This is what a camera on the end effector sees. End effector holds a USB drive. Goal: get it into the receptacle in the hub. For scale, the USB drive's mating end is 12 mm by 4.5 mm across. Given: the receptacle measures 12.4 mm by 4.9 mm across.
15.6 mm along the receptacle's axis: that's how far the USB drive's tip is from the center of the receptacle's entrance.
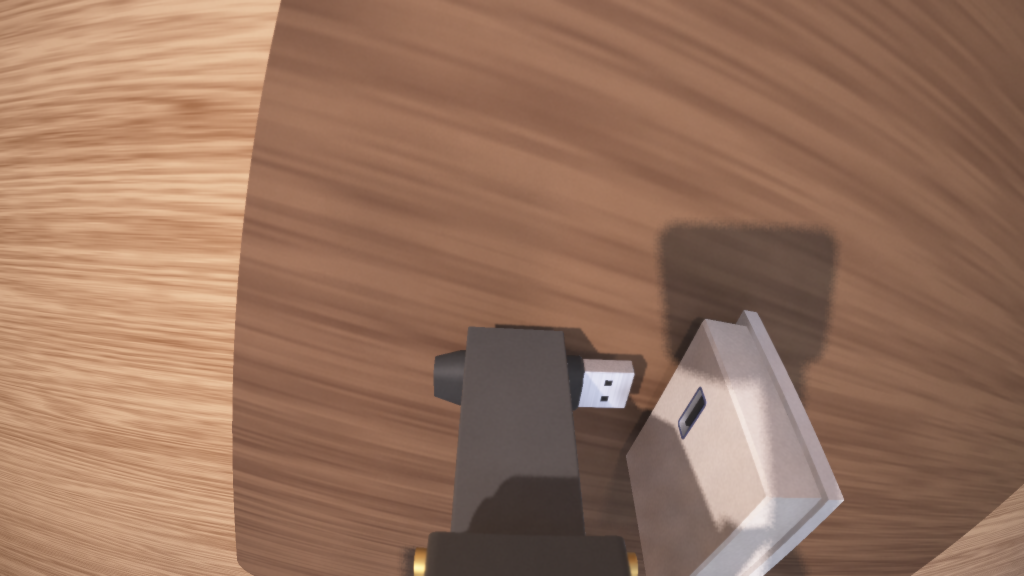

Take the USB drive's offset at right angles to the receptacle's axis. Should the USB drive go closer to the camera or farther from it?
Closer
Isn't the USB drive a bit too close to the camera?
No
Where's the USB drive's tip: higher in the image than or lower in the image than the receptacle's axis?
higher
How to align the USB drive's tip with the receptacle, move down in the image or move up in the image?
down
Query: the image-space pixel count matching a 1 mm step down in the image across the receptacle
4.2
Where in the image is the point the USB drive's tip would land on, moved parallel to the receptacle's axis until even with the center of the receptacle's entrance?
(686,392)
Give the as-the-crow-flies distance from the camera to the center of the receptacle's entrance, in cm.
14.2 cm
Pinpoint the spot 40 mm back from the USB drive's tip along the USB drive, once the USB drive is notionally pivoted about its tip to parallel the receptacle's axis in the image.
(462,359)
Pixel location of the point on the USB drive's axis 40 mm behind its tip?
(459,377)
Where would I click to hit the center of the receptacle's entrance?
(691,413)
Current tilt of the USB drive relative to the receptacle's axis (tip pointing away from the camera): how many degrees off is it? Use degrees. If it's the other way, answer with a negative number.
-7
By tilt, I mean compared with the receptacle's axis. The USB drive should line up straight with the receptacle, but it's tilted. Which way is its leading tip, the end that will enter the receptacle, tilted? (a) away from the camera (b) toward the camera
b
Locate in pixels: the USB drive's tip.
(628,384)
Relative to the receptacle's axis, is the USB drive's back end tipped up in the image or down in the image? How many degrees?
down, 6°
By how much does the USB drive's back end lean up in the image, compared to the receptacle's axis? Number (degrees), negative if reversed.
-6
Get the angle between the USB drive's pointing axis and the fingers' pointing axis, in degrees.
90°
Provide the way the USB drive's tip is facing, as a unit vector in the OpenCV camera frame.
[1.00, 0.05, 0.04]
